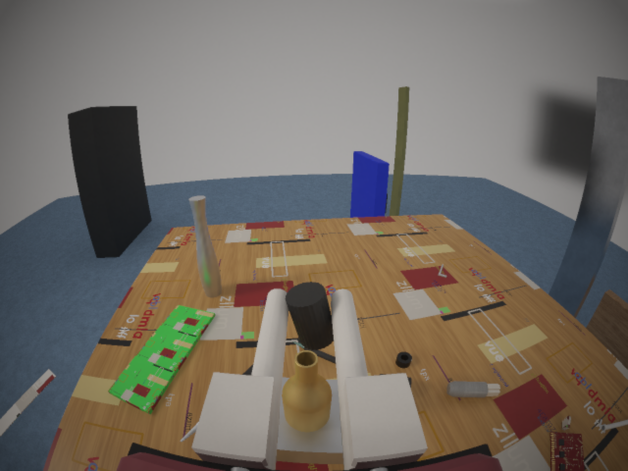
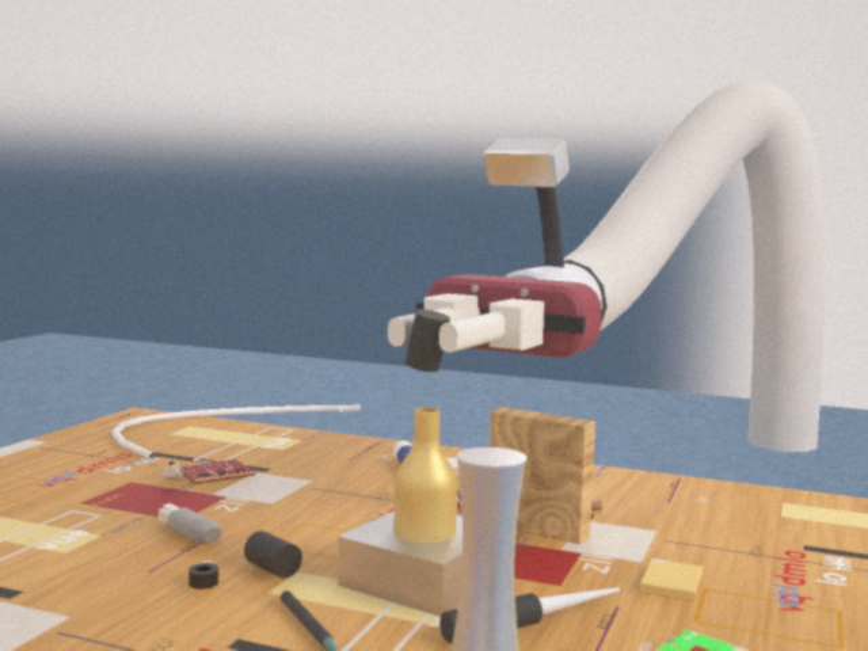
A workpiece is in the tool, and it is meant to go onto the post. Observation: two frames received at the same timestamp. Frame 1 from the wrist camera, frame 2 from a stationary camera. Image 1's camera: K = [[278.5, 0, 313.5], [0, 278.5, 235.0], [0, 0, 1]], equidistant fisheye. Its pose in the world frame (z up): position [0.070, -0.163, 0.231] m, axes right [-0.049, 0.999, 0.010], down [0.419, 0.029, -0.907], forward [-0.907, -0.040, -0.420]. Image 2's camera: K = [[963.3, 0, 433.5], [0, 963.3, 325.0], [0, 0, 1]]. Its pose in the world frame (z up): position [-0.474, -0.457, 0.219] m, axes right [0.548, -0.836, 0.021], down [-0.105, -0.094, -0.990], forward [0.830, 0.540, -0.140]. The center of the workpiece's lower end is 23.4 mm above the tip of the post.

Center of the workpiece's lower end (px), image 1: (317, 336)
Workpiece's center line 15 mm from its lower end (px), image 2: (427, 340)

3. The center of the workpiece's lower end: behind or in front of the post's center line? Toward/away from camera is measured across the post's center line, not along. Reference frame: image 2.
Behind

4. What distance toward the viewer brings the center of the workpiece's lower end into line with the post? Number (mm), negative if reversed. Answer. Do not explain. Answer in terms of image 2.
6
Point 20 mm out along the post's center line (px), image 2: (428, 374)
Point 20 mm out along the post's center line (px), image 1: (306, 336)
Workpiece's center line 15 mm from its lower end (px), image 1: (311, 316)
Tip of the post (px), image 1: (306, 358)

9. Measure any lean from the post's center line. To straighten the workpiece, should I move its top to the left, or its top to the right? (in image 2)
Top to the left

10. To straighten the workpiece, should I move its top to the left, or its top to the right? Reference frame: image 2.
Top to the left
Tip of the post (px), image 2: (427, 410)
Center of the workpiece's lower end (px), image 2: (421, 366)

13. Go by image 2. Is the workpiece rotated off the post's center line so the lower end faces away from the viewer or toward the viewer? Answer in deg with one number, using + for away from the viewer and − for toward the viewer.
6

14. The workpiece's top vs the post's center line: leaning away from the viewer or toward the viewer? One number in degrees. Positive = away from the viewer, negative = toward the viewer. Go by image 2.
-6
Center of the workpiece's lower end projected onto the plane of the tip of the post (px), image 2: (421, 407)
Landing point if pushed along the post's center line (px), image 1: (316, 363)
